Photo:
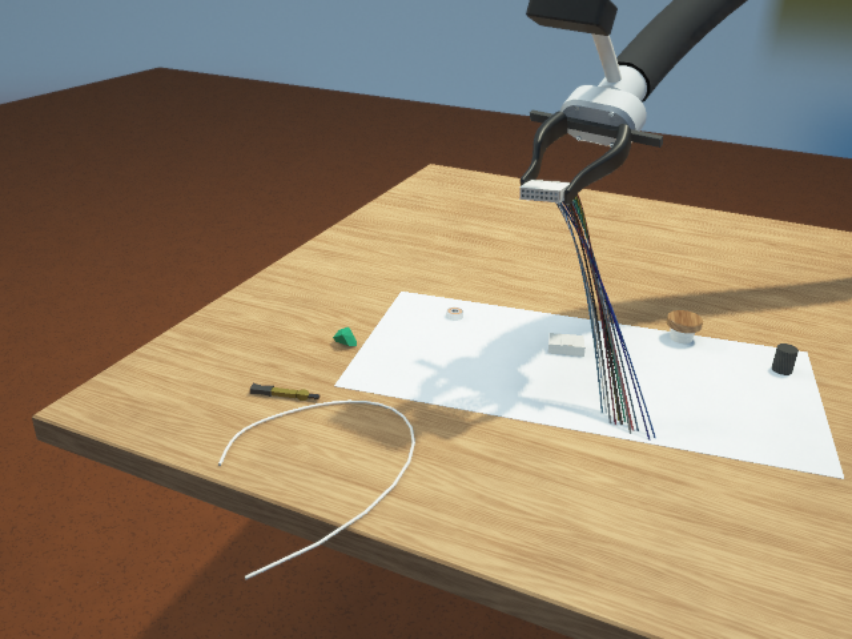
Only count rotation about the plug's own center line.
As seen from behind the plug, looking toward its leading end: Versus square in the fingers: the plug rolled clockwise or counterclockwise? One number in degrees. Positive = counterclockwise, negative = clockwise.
-7

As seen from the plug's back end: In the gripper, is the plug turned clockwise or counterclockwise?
Clockwise

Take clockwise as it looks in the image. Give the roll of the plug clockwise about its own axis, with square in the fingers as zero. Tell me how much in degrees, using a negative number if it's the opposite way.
-7

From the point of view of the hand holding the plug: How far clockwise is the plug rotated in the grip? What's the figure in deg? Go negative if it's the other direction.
7
